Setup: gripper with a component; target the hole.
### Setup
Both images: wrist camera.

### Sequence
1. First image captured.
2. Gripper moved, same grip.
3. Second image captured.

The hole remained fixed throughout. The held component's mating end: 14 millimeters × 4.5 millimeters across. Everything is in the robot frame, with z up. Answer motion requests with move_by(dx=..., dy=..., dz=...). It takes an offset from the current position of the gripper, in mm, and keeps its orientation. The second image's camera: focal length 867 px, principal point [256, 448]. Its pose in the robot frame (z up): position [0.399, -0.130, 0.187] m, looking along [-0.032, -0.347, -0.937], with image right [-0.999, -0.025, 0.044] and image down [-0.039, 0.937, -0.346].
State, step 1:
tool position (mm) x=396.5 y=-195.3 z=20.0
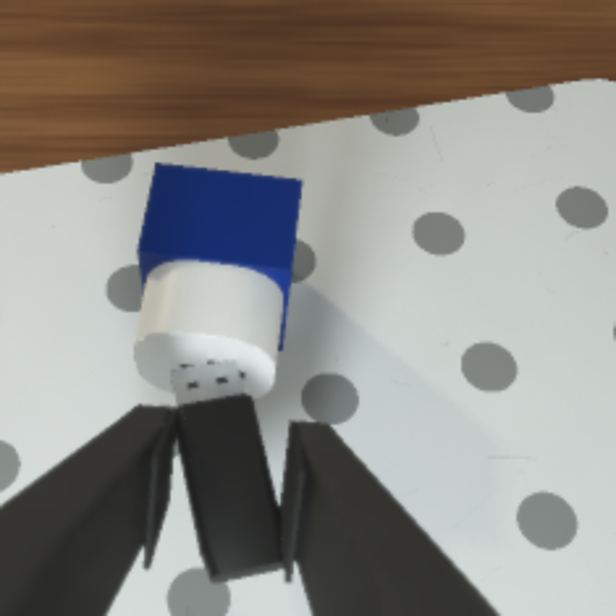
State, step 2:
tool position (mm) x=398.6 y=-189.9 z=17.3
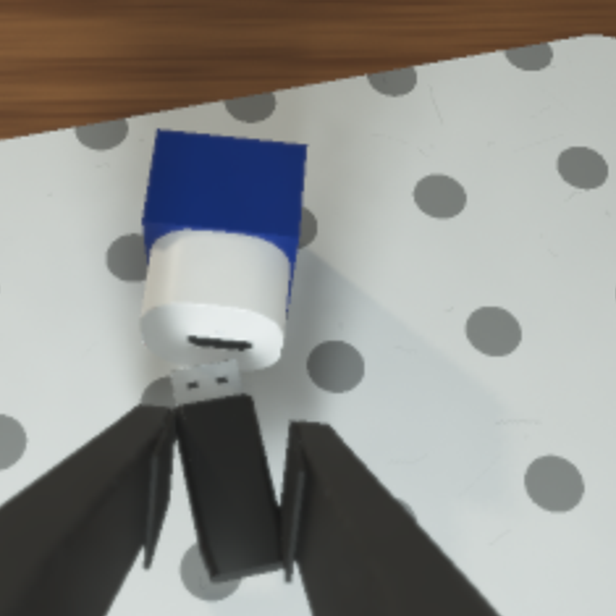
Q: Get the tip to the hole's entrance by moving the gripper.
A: move_by(dx=-3.3, dy=-7.4, dz=-2.6)
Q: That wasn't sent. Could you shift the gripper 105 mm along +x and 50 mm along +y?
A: move_by(dx=105.0, dy=50.0, dz=0.0)
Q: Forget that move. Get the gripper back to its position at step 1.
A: move_by(dx=-2.1, dy=-5.4, dz=2.7)
